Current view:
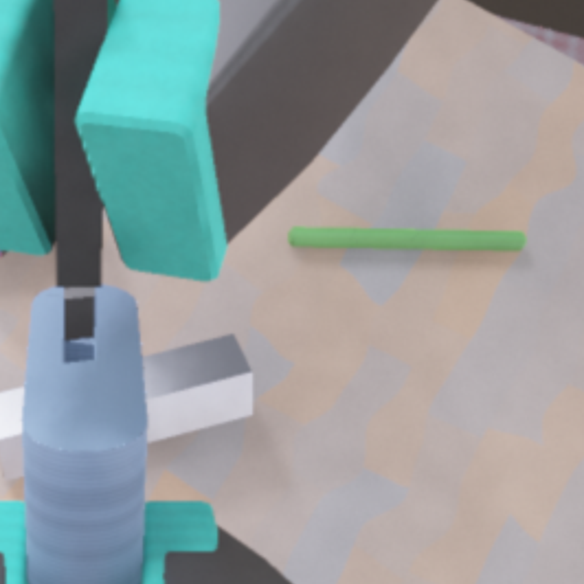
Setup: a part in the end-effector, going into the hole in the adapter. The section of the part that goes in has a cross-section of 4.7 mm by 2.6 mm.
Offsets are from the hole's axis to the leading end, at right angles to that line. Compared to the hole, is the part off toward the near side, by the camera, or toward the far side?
Toward the near side, 16 mm.
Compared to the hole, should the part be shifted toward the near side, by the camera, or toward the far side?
Toward the far side, 16 mm.
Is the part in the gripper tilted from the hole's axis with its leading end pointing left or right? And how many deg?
1° left
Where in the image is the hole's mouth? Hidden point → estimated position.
(79, 350)
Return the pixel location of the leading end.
(79, 329)
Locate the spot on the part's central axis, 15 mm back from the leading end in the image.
(81, 160)
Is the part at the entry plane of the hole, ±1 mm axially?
No
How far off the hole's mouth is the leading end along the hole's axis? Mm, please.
10 mm
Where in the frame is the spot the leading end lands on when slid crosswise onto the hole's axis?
(79, 257)
